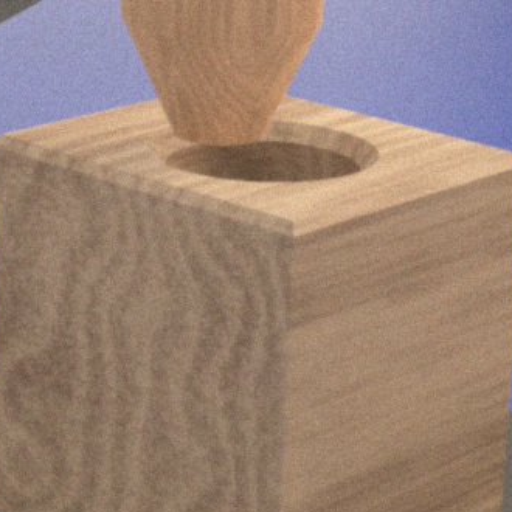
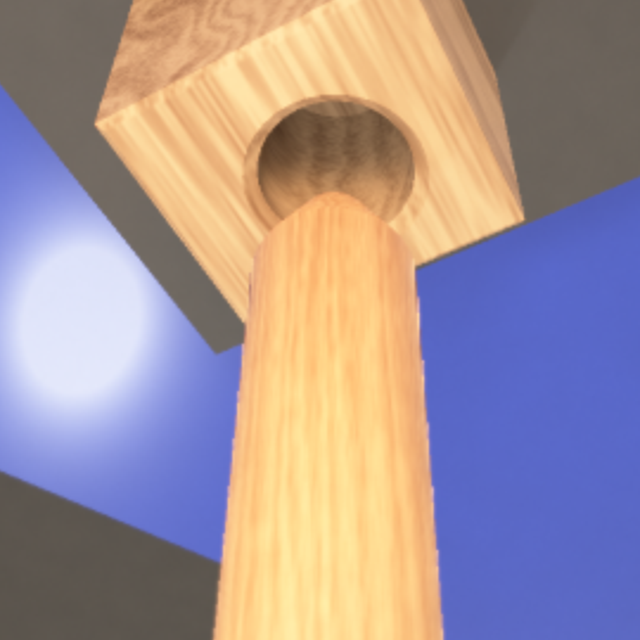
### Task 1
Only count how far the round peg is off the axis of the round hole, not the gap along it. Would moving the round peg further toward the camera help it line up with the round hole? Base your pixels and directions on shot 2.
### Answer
Yes

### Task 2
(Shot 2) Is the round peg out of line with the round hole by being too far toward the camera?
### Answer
No

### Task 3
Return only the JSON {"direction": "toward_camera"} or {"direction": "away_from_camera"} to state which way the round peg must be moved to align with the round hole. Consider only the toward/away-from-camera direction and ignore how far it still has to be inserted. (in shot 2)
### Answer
{"direction": "toward_camera"}
